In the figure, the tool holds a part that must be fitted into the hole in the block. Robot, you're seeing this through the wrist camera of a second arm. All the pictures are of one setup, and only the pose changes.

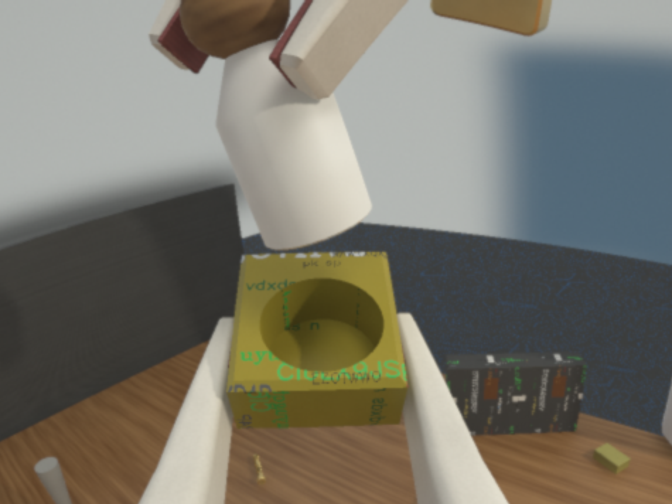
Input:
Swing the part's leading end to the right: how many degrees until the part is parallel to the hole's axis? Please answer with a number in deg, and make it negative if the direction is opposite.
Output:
-19

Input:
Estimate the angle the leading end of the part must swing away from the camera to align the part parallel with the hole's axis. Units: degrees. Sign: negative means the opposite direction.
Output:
21

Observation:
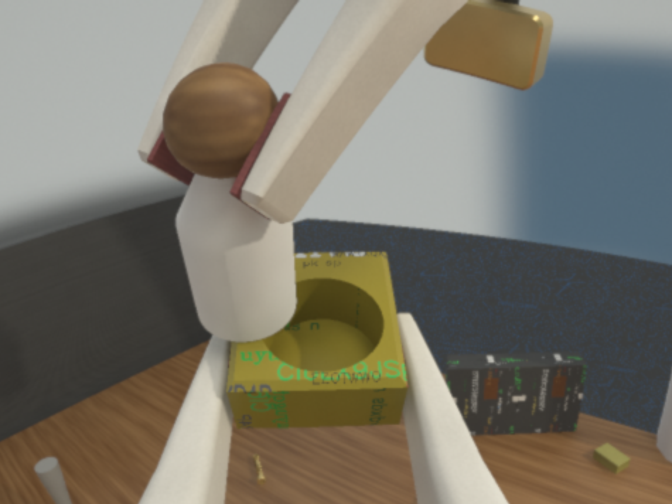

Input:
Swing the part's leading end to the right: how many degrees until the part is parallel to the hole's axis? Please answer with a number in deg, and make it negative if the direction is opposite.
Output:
0

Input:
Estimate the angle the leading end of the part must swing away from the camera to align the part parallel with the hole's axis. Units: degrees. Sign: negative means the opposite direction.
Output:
0

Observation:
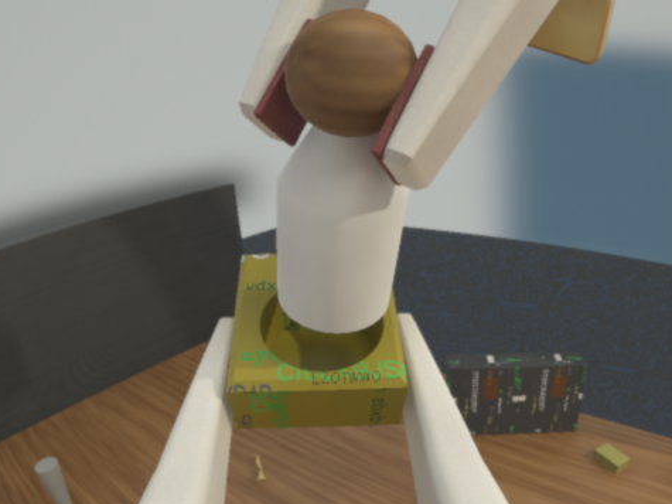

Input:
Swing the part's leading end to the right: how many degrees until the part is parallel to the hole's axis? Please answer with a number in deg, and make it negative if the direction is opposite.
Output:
3

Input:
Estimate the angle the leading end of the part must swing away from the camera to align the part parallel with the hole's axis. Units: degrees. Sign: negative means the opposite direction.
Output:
3

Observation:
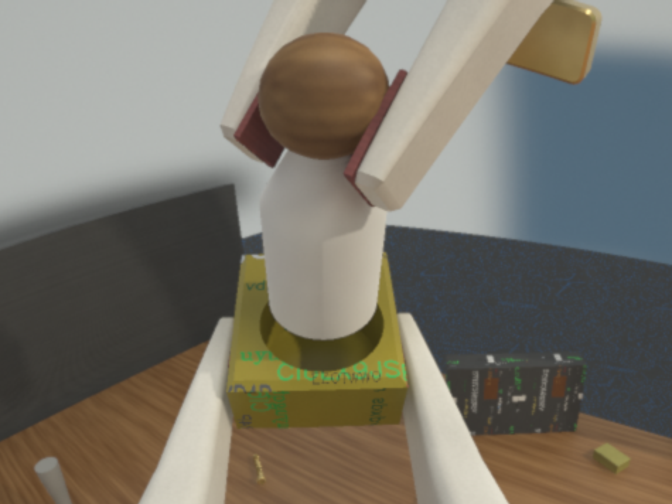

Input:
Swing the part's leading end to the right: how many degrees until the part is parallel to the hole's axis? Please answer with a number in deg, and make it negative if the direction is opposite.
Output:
0

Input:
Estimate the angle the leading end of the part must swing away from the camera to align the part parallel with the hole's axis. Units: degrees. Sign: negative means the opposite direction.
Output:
0

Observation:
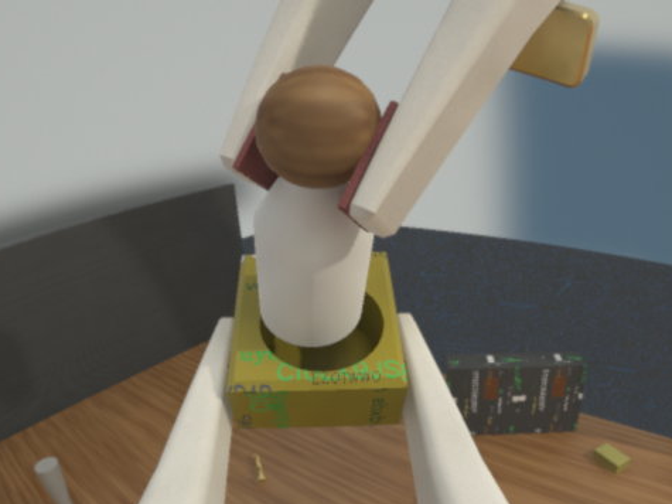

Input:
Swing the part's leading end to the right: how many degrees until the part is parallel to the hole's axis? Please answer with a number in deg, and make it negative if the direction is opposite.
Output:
3

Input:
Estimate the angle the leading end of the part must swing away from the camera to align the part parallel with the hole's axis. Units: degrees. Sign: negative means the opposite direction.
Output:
-4

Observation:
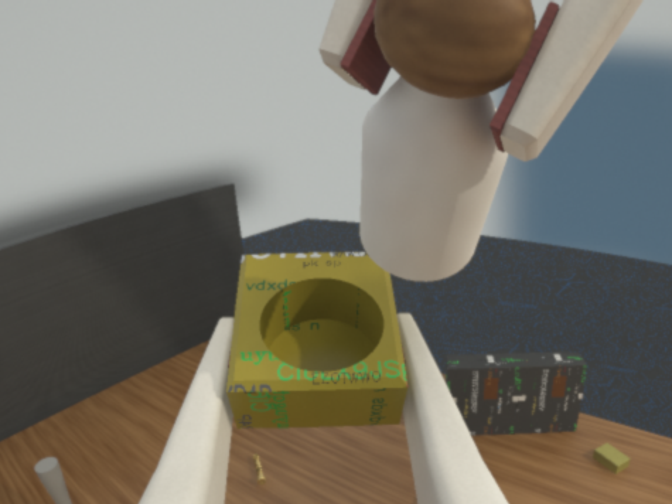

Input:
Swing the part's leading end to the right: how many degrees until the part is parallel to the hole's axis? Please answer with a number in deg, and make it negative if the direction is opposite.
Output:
-1

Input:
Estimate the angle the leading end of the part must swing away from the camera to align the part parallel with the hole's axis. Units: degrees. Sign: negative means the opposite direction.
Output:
-15

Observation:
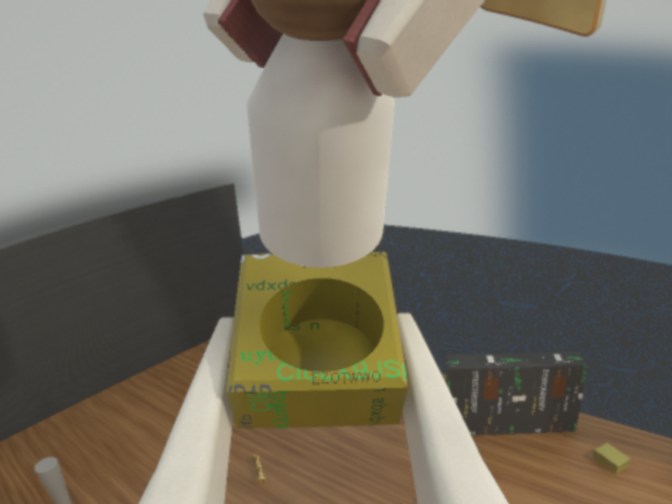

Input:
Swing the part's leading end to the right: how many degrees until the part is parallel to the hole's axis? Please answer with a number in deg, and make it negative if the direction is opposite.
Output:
0

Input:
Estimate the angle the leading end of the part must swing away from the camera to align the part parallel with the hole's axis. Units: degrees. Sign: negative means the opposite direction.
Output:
0

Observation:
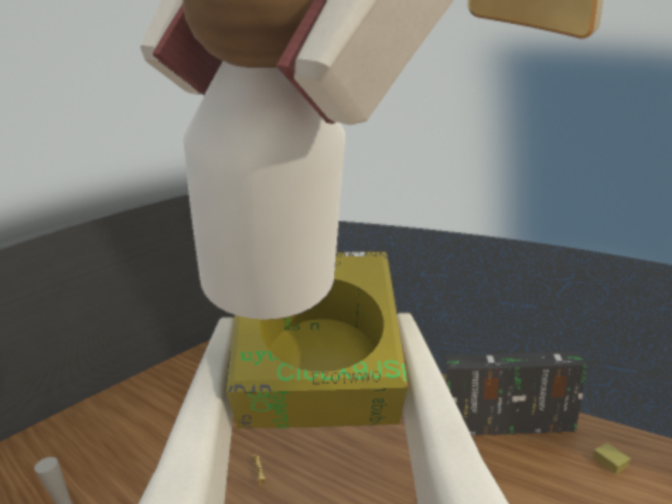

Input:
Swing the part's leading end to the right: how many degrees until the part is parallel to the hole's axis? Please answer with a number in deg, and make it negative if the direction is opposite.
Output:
3

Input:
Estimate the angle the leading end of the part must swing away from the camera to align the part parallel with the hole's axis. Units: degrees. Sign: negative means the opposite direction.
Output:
4
